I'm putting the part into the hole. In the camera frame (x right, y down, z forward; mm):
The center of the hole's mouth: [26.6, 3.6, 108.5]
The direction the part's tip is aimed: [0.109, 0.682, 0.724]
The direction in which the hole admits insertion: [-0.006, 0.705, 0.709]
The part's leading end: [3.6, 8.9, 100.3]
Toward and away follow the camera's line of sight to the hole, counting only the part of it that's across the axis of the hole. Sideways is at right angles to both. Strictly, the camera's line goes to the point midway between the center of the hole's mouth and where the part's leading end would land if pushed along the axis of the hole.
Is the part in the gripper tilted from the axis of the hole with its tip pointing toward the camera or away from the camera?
Away

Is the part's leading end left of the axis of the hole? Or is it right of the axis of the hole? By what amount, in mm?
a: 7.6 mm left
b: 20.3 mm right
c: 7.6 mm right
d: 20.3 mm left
d

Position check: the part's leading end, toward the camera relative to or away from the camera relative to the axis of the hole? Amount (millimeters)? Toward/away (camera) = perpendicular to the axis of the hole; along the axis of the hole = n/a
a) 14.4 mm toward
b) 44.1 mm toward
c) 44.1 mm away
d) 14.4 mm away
a

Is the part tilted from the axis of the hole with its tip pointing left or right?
Right
